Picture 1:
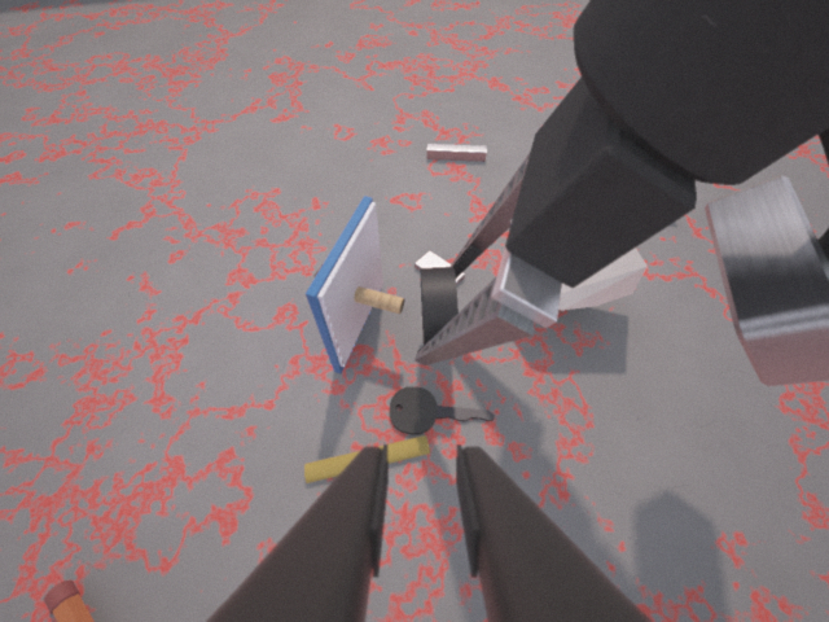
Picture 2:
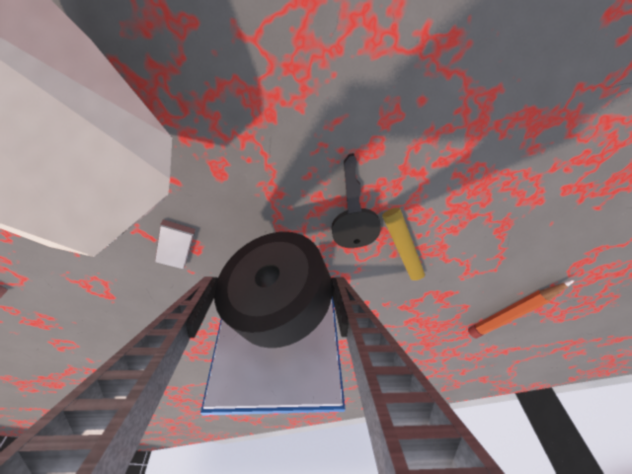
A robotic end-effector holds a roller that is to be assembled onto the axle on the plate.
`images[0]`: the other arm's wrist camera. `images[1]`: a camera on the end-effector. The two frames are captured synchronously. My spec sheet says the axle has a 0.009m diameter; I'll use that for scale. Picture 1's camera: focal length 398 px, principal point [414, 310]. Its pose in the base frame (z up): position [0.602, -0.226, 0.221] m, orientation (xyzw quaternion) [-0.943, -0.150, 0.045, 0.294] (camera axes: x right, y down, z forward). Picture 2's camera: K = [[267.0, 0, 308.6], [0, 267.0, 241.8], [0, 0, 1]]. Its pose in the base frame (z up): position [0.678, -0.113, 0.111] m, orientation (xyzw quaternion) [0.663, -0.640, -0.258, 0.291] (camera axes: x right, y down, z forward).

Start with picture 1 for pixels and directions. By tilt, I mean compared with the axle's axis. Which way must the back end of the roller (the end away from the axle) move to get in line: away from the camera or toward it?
Toward it
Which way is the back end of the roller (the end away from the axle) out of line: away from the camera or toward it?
Away from the camera
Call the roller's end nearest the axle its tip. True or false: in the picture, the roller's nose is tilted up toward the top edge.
False
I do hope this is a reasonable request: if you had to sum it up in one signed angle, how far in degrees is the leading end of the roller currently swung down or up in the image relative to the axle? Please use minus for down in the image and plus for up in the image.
-17.7°
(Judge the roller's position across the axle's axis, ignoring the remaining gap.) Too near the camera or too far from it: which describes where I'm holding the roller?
Too far from it.
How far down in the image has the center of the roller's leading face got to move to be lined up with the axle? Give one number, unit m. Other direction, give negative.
-0.001
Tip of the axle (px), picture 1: [402, 306]
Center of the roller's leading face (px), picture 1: [422, 313]
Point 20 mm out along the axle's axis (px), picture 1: [436, 315]
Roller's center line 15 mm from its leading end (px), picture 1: [449, 312]
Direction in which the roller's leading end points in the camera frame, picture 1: [-1.00, 0.05, 0.02]
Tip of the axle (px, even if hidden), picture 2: [282, 311]
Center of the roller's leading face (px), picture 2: [281, 295]
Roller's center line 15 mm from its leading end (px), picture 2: [269, 278]
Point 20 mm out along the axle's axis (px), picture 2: [281, 288]
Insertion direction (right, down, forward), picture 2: [-0.05, 0.70, 0.71]
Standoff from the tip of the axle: 0.012 m
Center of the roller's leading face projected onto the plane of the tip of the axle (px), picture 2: [282, 308]
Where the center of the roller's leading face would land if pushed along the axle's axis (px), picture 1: [402, 307]
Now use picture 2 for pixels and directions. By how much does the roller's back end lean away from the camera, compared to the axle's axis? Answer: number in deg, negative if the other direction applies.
-1.4
